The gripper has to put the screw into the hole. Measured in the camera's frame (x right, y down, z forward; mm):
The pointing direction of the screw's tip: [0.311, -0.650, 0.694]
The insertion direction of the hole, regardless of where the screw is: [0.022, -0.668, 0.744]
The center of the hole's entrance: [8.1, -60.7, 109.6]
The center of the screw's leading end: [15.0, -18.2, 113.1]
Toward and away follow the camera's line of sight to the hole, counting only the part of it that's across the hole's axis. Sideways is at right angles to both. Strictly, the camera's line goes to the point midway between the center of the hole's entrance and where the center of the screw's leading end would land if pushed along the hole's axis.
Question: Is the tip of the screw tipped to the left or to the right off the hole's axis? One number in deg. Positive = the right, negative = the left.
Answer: 17

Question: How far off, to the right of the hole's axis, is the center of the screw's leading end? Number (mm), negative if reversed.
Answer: 1

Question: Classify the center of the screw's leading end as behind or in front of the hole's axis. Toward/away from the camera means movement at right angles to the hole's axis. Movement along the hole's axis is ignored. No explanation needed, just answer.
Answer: behind
